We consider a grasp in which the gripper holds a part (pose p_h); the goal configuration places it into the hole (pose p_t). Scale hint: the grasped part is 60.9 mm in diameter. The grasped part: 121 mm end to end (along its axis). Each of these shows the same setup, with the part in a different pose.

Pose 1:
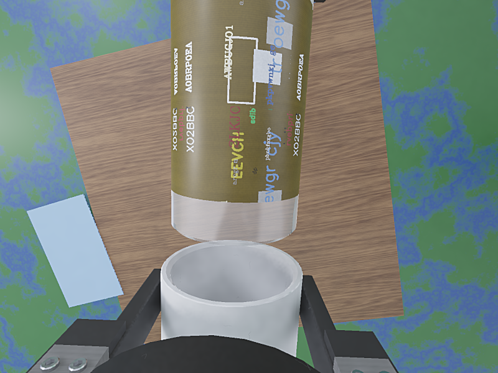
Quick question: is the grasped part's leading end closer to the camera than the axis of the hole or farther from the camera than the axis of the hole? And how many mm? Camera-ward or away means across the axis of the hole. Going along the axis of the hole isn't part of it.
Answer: 0.0 mm
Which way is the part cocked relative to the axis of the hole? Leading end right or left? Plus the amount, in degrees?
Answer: 0 deg
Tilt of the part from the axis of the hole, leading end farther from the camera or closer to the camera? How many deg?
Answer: 0 deg
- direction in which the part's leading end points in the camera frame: [-0.05, 0.98, 0.17]

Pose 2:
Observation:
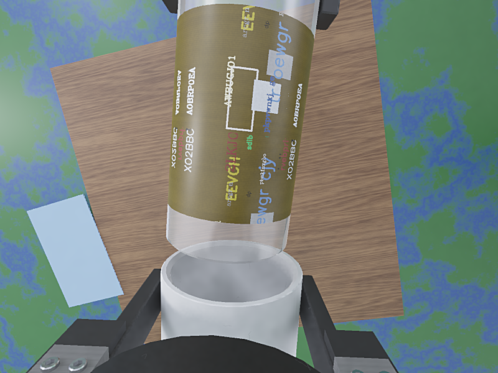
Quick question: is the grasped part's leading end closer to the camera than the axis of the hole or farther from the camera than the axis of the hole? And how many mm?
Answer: farther, 3.4 mm
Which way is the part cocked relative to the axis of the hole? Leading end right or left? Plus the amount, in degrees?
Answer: left, 3 deg
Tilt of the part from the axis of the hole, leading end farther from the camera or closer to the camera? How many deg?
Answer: farther, 1 deg
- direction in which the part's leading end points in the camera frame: [-0.10, 0.98, 0.18]

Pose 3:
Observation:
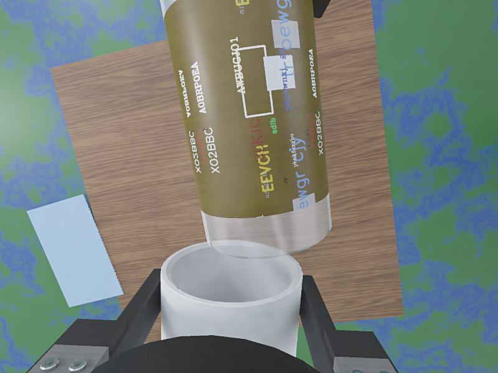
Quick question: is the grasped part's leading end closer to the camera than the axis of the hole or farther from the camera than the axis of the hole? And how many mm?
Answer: closer, 1.2 mm
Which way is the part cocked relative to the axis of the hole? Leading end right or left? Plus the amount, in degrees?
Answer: right, 11 deg
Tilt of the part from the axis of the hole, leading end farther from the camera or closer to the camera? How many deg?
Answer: farther, 3 deg
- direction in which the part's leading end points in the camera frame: [0.15, 0.97, 0.21]

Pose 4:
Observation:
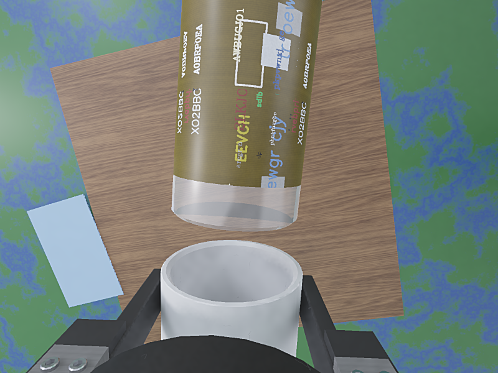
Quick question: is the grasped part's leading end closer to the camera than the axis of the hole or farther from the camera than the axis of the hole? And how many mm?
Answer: closer, 0.3 mm
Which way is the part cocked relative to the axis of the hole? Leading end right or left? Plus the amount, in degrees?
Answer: left, 3 deg
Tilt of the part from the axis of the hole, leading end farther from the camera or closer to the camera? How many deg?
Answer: closer, 2 deg
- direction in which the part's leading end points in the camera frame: [-0.09, 0.99, 0.13]
